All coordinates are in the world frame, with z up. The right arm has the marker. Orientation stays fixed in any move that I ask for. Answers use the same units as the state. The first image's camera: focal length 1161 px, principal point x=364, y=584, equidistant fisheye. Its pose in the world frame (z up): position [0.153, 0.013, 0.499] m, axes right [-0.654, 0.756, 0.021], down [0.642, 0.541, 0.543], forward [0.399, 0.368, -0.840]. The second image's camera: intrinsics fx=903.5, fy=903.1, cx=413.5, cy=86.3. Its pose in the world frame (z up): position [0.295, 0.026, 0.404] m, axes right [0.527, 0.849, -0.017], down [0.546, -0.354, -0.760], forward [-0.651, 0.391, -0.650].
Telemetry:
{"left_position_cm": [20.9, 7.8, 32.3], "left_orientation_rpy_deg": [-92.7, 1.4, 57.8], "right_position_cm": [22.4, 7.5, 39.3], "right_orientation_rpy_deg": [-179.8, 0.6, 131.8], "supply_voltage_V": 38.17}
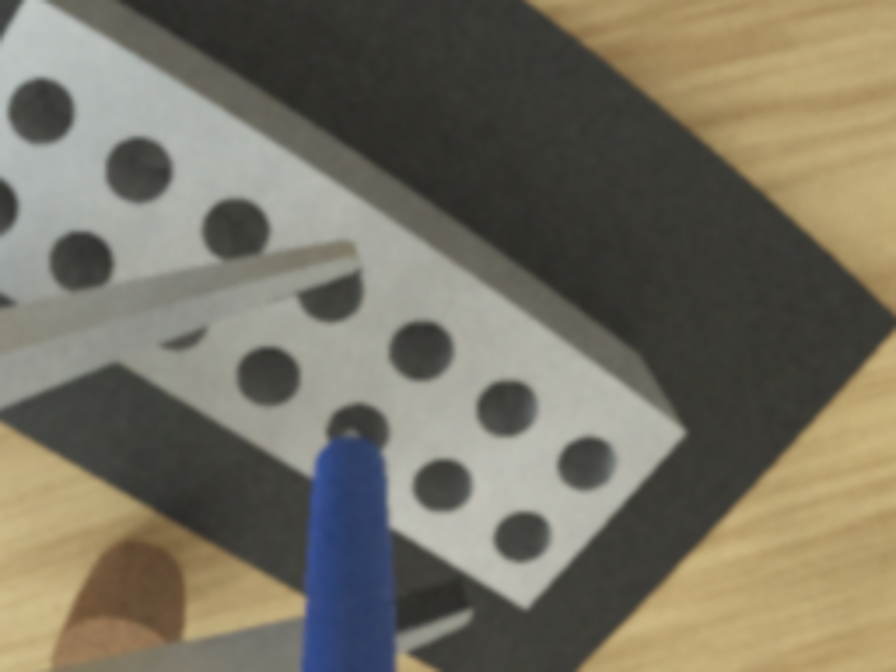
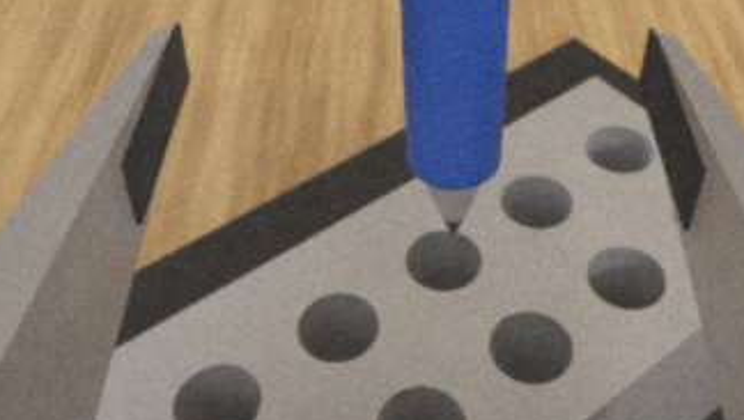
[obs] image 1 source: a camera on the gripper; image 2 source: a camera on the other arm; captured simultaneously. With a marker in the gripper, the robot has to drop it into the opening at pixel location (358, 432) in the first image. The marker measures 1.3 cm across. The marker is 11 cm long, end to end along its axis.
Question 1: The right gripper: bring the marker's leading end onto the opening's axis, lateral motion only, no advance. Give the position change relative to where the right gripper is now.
[0.9, 1.0, 0.0]
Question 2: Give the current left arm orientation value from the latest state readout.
[-92.7, 1.4, 57.8]
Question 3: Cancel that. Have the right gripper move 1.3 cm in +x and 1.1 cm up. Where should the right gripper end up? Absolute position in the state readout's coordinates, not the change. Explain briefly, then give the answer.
Now at [22.4, 7.5, 39.3]
Move by [1.3, 0.0, 1.1]
x: 22.4 + 1.3 = 23.7
y: 7.5 + 0.0 = 7.5
z: 39.3 + 1.1 = 40.4
Final answer: [23.7, 7.5, 40.4]
